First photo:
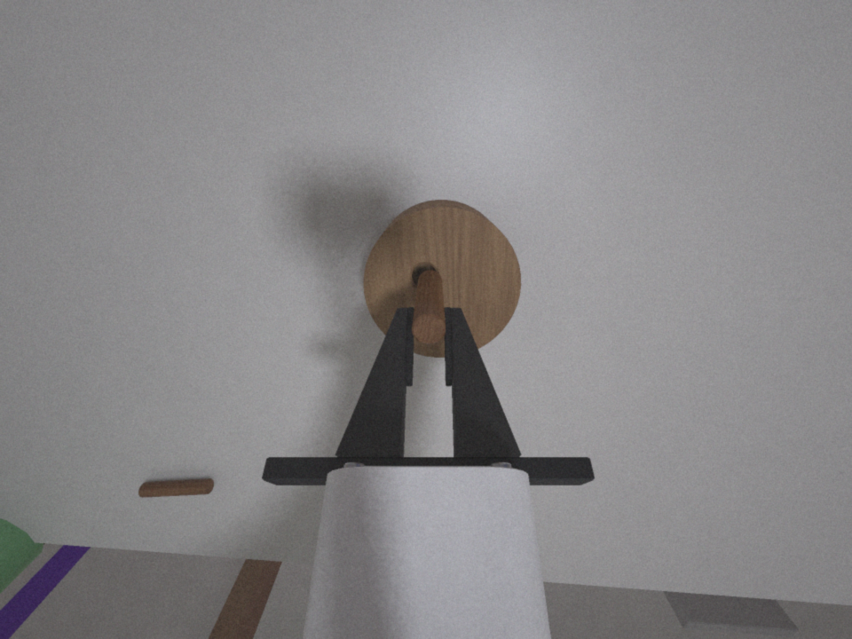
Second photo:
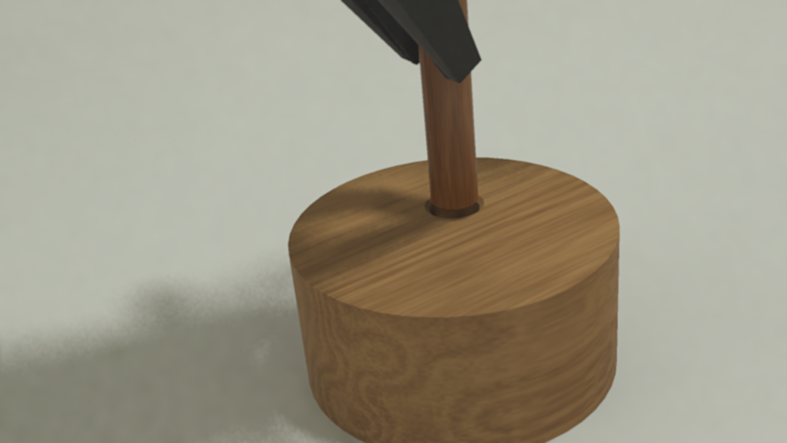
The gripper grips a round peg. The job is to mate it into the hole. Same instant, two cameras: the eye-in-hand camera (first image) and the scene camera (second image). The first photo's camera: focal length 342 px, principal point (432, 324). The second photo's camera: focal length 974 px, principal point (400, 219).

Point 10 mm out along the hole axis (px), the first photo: (424, 283)
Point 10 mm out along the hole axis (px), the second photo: (451, 165)
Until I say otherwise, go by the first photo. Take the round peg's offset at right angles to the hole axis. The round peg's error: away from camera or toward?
Away from the camera.
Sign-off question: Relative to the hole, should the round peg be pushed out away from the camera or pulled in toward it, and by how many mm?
In toward the camera, 1.3 mm
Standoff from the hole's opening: 2.4 mm
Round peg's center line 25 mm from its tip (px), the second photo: (447, 98)
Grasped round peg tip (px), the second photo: (454, 200)
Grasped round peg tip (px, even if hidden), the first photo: (430, 281)
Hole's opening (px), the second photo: (454, 204)
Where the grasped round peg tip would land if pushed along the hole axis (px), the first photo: (430, 279)
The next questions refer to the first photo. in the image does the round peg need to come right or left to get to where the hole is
left
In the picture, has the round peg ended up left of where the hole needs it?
No
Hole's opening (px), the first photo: (424, 276)
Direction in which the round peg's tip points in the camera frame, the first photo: [0.00, -0.42, 0.91]
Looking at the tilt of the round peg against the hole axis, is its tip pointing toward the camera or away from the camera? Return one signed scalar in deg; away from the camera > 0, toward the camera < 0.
0
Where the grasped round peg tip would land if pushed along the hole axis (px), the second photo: (455, 210)
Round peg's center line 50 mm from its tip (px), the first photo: (428, 328)
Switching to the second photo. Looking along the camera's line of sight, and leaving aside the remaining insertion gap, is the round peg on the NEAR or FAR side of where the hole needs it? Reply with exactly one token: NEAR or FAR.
NEAR
